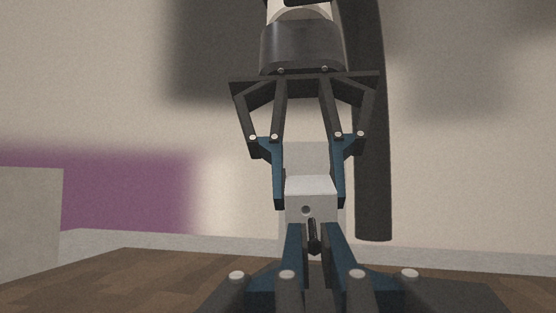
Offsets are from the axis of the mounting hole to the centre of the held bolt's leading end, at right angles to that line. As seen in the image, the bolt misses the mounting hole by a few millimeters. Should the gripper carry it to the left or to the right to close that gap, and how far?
To the left, 2 mm
